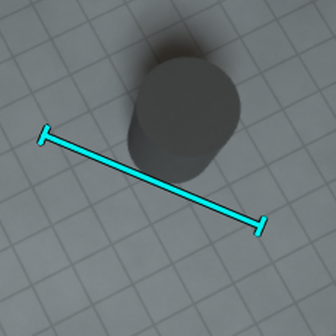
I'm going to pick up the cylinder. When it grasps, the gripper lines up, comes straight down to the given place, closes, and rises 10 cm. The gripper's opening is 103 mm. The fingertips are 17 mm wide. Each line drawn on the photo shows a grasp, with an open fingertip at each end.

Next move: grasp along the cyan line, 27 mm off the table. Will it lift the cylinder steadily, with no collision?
No
